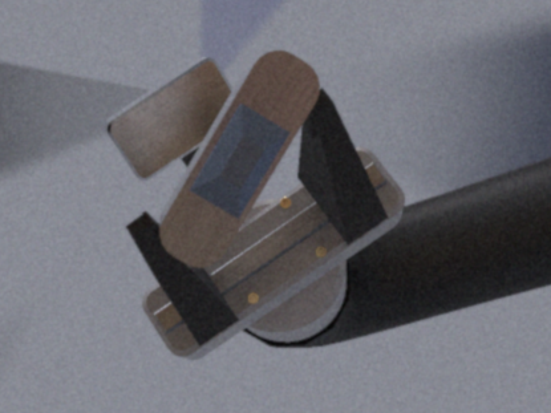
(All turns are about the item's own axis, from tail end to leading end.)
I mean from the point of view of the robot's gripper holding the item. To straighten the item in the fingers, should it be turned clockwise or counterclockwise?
counterclockwise

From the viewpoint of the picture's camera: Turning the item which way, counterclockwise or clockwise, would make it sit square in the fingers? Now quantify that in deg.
25° clockwise

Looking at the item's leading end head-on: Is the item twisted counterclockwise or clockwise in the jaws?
counterclockwise

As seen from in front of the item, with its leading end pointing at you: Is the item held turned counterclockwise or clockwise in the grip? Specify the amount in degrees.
25° counterclockwise
